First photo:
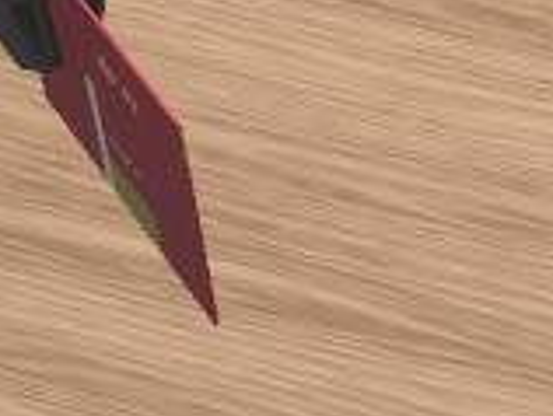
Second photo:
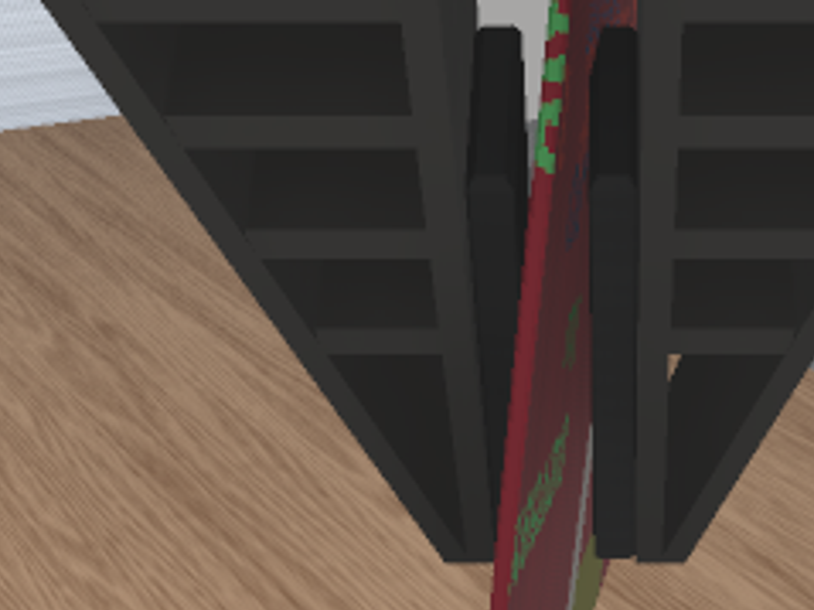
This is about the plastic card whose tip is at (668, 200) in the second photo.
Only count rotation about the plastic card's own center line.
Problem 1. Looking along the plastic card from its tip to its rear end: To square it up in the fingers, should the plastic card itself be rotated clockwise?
Yes

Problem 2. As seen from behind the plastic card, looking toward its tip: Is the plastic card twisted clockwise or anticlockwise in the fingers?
Clockwise
